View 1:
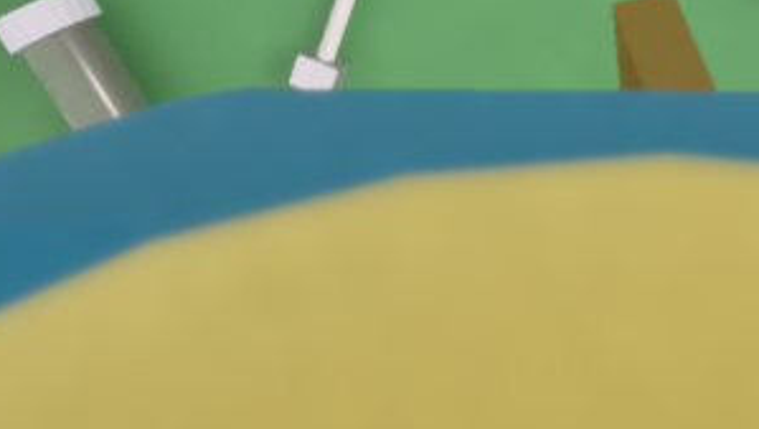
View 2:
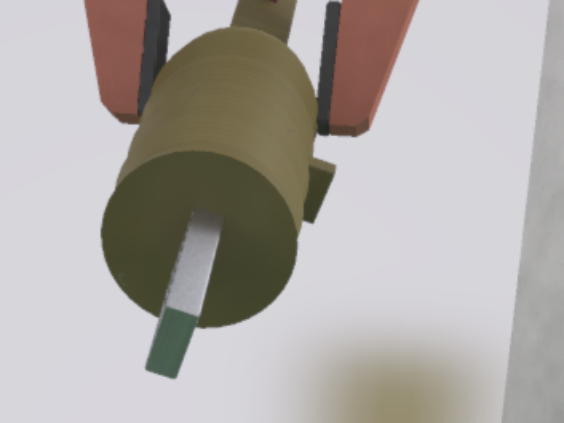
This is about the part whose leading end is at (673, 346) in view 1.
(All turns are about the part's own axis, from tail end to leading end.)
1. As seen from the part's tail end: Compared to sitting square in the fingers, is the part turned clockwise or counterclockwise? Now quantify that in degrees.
18 degrees counterclockwise

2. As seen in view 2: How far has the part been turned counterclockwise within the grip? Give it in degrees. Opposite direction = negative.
-18

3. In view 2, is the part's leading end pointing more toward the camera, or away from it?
toward

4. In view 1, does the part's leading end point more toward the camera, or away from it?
away

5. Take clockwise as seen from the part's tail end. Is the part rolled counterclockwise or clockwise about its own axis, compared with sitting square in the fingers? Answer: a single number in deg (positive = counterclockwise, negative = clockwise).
+18
